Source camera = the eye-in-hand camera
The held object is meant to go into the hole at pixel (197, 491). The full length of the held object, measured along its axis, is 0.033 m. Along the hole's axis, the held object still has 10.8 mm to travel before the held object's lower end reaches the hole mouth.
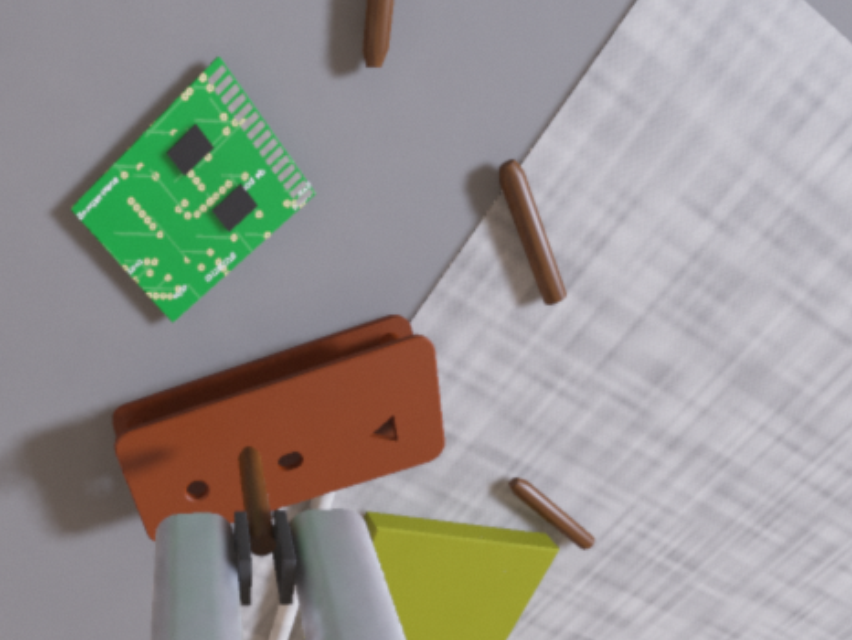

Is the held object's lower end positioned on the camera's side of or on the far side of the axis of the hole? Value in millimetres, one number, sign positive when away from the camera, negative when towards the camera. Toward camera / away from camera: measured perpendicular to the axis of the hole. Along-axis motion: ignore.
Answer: -12
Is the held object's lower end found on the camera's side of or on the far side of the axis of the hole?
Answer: Camera's side
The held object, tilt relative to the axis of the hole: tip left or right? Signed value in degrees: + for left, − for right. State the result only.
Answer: -7
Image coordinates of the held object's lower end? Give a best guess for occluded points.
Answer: (248, 451)
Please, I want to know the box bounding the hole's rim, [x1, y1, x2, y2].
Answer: [186, 481, 207, 500]
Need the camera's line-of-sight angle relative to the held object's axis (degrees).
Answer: 29
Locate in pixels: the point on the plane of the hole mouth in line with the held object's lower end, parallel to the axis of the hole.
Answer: (239, 429)
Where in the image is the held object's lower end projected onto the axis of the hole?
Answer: (203, 516)
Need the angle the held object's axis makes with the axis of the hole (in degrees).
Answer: 7
